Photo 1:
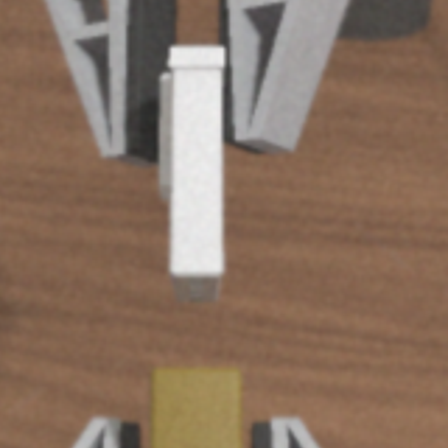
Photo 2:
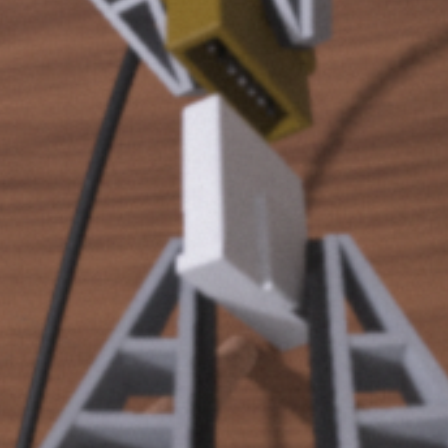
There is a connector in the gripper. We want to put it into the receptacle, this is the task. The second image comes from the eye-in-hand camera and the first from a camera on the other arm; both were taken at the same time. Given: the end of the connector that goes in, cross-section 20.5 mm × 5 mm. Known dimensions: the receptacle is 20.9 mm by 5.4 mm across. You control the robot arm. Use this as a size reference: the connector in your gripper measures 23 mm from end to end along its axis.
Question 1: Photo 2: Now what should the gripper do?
It's lined up and straight, so slide it straight in.

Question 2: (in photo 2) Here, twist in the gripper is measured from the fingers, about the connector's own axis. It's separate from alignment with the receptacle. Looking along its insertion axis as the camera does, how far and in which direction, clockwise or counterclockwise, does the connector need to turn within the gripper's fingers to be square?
It needs to turn 30° clockwise in the fingers.

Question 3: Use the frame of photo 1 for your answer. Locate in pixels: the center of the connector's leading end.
(196, 290)

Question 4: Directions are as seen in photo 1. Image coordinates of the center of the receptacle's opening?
(195, 376)

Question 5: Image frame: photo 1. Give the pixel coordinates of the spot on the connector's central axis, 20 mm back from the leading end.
(196, 112)

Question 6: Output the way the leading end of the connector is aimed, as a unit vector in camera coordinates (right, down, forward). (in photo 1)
[0.00, 0.93, -0.38]

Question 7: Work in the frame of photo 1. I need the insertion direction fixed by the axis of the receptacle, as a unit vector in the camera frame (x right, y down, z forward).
[0.00, 0.93, -0.38]

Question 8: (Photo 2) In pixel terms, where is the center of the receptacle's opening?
(242, 90)

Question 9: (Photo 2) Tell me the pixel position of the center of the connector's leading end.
(245, 145)

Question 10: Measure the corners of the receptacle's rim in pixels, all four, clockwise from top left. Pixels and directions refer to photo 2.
(180, 51), (217, 34), (299, 125), (265, 140)

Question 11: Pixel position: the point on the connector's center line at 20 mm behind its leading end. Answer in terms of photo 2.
(253, 281)

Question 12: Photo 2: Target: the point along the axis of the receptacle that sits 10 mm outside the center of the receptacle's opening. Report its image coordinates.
(245, 149)

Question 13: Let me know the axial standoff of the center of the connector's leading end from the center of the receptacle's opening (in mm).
9.3 mm

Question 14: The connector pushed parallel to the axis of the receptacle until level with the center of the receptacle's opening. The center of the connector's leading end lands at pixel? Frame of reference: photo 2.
(242, 90)

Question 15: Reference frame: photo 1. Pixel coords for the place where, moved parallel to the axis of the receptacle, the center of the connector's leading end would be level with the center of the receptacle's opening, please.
(196, 376)
